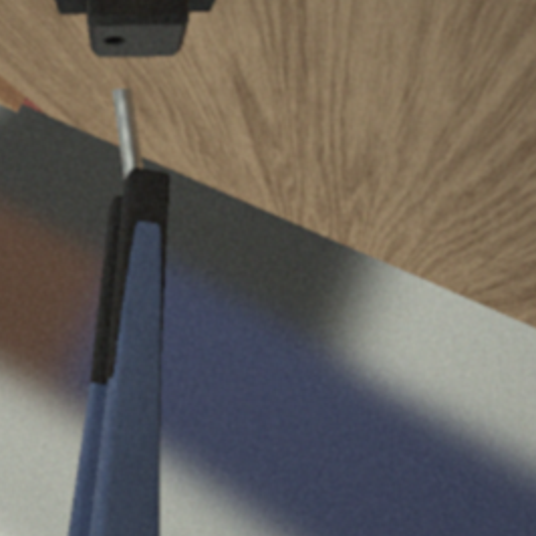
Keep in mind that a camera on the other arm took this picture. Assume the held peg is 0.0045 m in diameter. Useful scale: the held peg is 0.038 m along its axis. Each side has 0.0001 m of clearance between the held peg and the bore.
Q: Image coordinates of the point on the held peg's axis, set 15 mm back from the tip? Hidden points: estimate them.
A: (131, 155)

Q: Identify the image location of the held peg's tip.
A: (122, 89)

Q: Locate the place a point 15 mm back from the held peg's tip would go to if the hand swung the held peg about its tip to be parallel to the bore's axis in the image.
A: (123, 154)

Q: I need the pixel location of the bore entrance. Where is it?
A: (114, 40)

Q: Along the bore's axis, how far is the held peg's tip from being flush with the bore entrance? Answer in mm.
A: 11.8 mm

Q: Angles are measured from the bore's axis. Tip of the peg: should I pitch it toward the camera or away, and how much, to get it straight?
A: Away, 15°

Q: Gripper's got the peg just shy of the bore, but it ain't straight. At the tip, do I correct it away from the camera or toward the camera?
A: Away

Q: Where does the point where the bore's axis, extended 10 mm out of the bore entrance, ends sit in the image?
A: (115, 81)

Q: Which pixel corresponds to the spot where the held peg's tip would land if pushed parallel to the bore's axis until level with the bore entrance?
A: (120, 41)

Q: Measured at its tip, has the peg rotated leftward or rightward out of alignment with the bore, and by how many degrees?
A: Leftward, 7°

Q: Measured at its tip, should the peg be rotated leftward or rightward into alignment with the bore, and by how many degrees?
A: Rightward, 7°

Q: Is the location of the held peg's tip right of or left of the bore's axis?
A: Right

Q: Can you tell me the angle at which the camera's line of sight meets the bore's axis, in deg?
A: 67°
